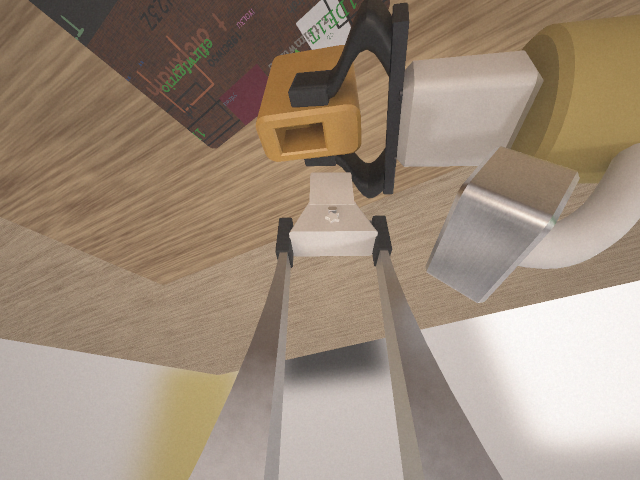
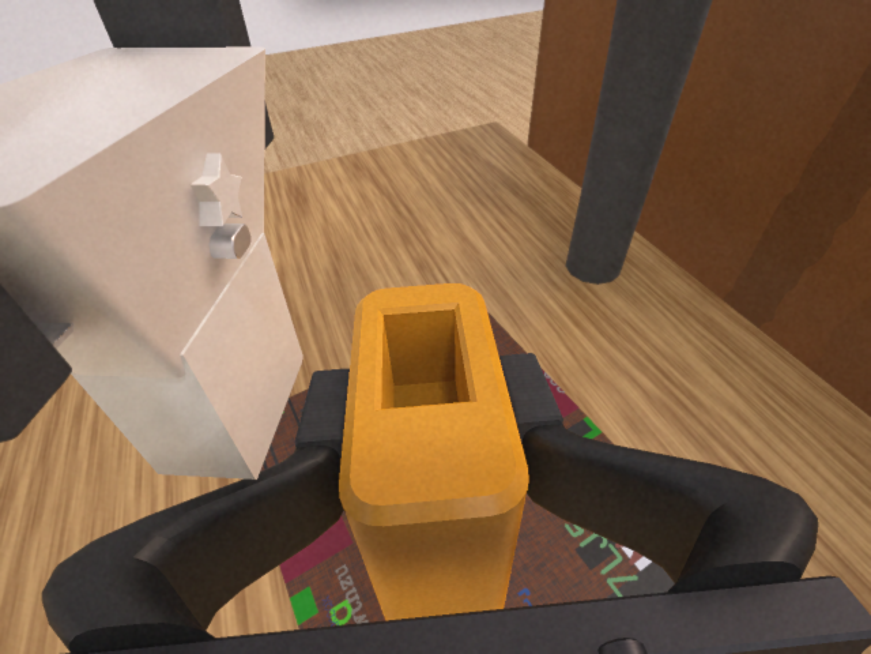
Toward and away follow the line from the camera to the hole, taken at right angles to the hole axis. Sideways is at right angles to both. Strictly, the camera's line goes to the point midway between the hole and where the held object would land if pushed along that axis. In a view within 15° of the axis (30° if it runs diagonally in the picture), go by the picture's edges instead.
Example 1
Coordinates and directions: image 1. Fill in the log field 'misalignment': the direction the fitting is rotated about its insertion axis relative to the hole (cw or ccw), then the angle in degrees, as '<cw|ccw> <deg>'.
cw 8
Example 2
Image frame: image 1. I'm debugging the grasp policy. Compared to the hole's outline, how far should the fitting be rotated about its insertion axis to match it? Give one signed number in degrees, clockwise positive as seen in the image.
-8°
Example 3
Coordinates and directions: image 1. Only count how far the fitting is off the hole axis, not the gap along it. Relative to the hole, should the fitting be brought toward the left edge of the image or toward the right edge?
It should be brought toward the left edge.
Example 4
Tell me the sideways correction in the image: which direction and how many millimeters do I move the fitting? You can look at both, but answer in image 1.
Left, 17 mm
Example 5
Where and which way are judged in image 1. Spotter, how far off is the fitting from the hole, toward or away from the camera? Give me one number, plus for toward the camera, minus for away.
-27 mm
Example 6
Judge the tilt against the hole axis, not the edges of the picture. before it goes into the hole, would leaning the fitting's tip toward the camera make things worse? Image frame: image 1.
no
